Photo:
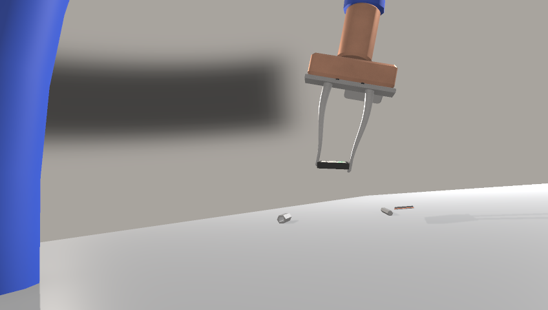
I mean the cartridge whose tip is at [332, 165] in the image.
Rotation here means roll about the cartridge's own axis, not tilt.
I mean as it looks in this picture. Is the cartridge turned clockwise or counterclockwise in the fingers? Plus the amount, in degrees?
9° counterclockwise
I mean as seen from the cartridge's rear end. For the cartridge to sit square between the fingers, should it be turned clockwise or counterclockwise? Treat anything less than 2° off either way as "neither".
counterclockwise
